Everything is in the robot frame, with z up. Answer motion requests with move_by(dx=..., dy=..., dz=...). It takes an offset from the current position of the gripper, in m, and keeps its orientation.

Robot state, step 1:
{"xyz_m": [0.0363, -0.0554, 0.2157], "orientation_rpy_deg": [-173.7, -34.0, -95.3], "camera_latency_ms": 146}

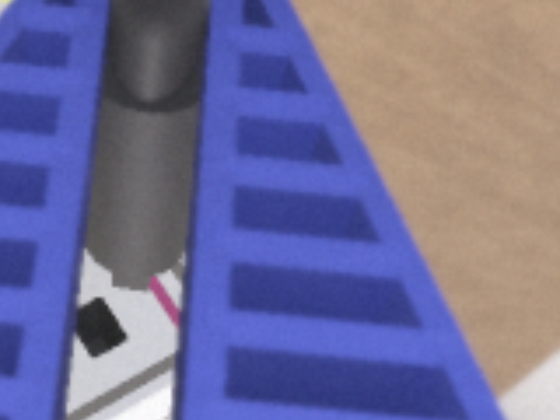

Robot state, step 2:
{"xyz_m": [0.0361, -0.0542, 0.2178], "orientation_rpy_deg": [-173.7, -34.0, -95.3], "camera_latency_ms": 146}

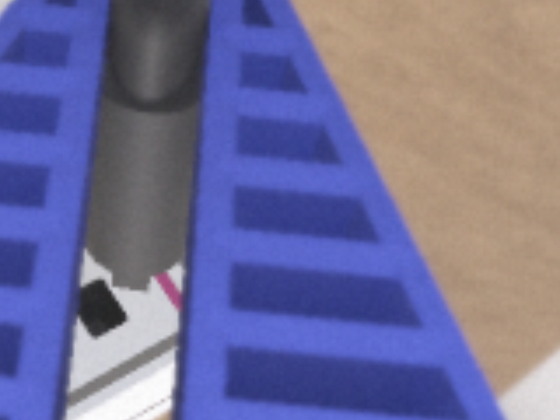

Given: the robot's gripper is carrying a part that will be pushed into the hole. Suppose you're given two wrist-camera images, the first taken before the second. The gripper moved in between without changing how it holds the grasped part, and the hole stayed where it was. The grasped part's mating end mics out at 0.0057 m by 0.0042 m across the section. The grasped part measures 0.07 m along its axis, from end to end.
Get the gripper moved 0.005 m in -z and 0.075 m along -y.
move_by(dx=0.0000, dy=-0.0750, dz=-0.0050)
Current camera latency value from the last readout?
146 ms
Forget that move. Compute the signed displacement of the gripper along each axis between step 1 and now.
[-0.0002, 0.0012, 0.0021]
